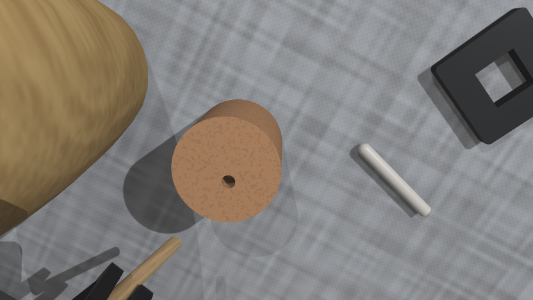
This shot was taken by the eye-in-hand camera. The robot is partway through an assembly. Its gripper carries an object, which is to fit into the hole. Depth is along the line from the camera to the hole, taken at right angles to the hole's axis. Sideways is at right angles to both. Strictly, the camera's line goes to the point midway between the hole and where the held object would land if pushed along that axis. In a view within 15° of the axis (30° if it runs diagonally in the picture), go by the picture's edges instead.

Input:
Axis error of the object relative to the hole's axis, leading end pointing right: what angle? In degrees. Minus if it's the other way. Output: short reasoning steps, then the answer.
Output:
Leading end at [174, 243]
30 mm back along its center line: [127, 286]
If it were straight, that would be at [145, 297]
The difference has a component of 20.6 px left
At about 3.76 px/mm, that's 20.6 / 3.76 = 5.5 mm
Its rear end leans asin(5.5 / 30) = 11° that way, so its leading end points right
Answer: 11
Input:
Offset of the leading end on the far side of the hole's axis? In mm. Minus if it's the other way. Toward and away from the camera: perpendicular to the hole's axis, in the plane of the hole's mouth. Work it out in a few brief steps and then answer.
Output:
Leading end at [174, 243], hole at [228, 181]
Gap along the axis ≈ 9.5 mm
Pushed straight in, it lands at [181, 230]
Its miss has a component of 63.7 px farther from the camera
Scale that way ≈ 2.61 px/mm
Offset = 63.7 / 2.61 = 24.4 mm
Answer: 24.4
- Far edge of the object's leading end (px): [172, 248]
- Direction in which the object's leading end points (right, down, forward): [0.22, -0.13, 0.97]
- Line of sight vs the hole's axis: 21°
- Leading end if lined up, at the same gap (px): [224, 191]
